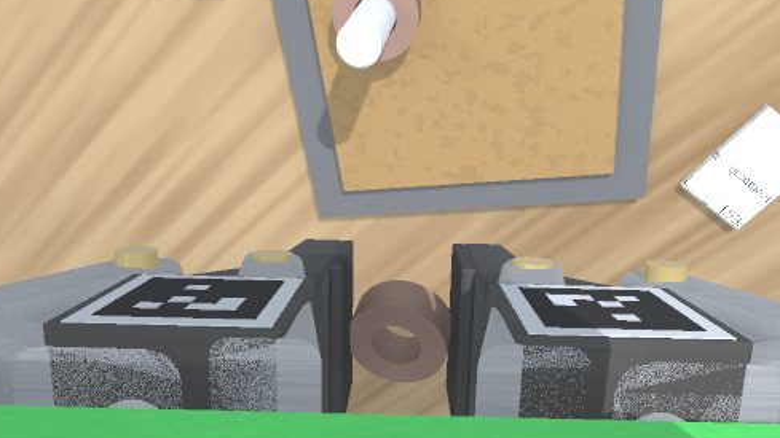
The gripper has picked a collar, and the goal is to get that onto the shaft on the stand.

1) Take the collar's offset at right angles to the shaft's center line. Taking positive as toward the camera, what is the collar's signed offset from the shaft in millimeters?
-33.7 mm
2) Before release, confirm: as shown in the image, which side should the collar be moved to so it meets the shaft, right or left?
Left
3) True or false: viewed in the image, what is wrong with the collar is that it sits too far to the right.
True
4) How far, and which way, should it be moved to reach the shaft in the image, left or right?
18.5 mm left
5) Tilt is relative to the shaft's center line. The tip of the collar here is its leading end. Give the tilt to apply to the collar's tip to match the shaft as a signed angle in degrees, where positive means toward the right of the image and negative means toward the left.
-6°
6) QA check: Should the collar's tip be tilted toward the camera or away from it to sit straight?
The tip should be tilted 4° away from the camera.
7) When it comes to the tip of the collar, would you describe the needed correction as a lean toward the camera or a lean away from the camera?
Away
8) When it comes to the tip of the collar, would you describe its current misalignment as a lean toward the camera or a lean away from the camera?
Toward
